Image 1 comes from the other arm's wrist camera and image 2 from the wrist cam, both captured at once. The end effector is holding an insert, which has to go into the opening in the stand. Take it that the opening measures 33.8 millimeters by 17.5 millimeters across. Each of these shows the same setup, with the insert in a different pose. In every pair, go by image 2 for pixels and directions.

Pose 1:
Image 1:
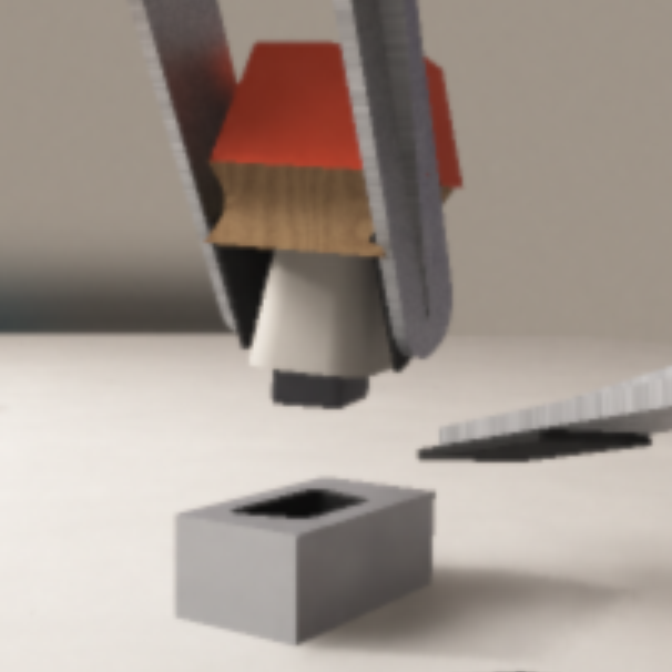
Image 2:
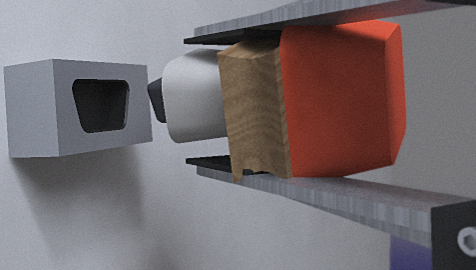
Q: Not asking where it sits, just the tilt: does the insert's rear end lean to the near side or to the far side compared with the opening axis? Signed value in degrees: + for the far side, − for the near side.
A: 0

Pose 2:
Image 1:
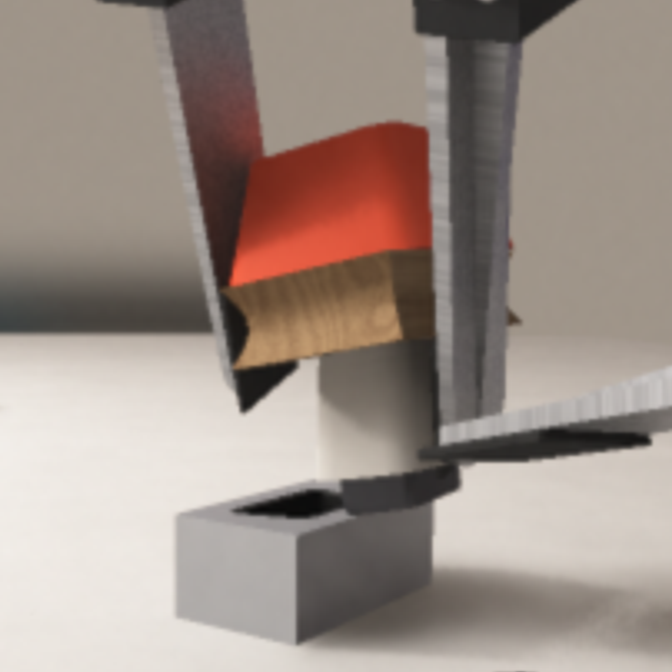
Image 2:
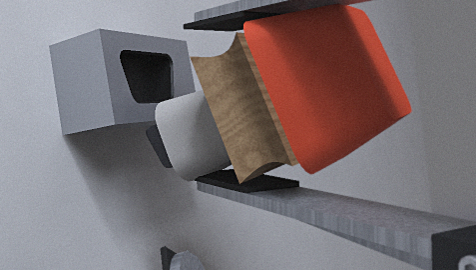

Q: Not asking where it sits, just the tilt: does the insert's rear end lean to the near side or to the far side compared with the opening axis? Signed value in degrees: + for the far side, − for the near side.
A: -1
